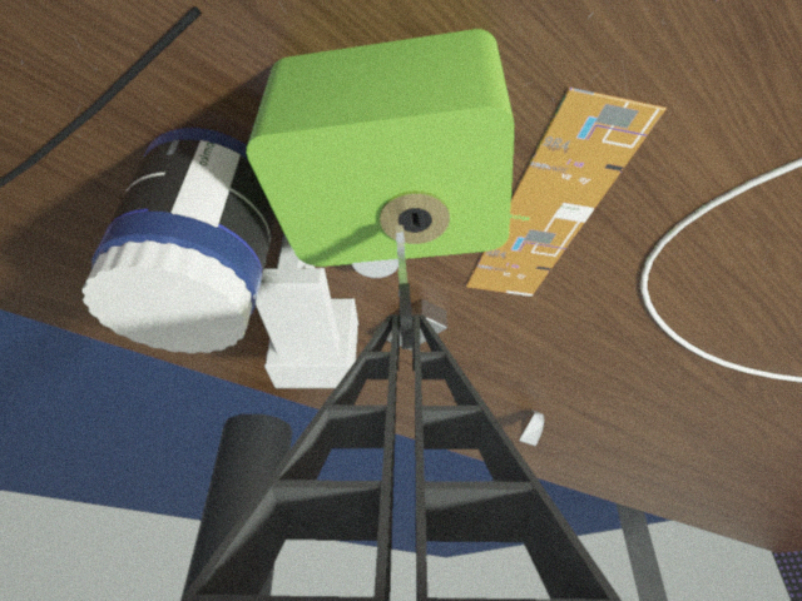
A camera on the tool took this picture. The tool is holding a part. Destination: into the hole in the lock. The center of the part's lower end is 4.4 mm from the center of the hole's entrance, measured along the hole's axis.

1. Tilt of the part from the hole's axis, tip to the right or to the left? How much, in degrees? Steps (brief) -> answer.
Tip at (399, 227)
50 mm back along its center line: (406, 338)
If it were straight, that would be at (398, 336)
The difference has a component of 8.8 px to the right
At about 3.03 px/mm, that's 8.8 / 3.03 = 2.9 mm
Its back end leans asin(2.9 / 50) = 3° that way, so its tip points to the left
Answer: 3° left
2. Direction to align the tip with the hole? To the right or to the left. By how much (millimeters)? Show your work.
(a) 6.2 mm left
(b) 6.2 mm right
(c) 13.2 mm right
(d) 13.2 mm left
Tip at (399, 227), hole at (415, 220)
Gap along the axis ≈ 4.4 mm
Pushed straight in, it lands at (399, 219)
Its miss has a component of 15.6 px to the left
Scale that way ≈ 2.53 px/mm
Offset = 15.6 / 2.53 = 6.2 mm
Answer: b
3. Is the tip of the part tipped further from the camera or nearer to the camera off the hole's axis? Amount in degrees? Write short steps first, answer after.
If it were straight, the part would be seen about 45° from end-on
It's seen about 47° from end-on
Its back end leans 47 - 45 = 2° further from the camera, so its tip points nearer to the camera
Answer: 2° nearer
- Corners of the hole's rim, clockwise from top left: (409, 213), (417, 212), (420, 227), (412, 228)
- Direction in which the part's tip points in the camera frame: [-0.05, -0.82, 0.57]
